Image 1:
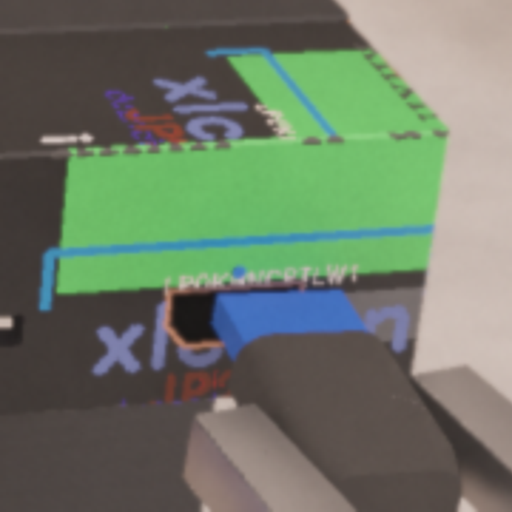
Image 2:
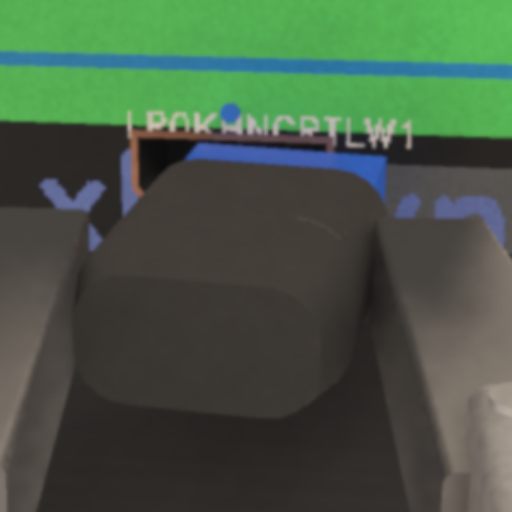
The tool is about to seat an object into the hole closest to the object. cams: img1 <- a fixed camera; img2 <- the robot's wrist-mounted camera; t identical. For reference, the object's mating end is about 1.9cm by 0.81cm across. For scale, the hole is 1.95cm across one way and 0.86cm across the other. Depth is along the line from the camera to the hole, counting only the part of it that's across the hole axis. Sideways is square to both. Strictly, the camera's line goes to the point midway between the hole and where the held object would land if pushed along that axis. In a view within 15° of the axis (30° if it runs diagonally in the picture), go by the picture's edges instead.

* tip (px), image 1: [274, 315]
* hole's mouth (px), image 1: [233, 315]
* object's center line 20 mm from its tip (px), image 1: [325, 400]
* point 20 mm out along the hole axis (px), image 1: [283, 393]
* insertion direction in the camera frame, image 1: [-0.22, -0.34, 0.91]
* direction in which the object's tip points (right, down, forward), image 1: [-0.22, -0.39, 0.89]
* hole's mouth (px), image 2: [231, 181]
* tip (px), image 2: [291, 188]
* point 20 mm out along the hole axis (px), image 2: [185, 233]
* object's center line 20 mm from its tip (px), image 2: [252, 252]
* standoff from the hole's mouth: 0.4 mm
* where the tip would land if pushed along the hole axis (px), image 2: [291, 187]
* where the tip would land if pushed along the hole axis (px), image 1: [273, 314]
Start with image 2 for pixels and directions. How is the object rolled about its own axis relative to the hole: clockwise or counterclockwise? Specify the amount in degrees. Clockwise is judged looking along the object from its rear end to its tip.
clockwise, 2°
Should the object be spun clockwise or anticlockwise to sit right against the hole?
anticlockwise
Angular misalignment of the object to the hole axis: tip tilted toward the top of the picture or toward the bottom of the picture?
up
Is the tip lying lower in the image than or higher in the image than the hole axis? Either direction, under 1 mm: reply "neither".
neither
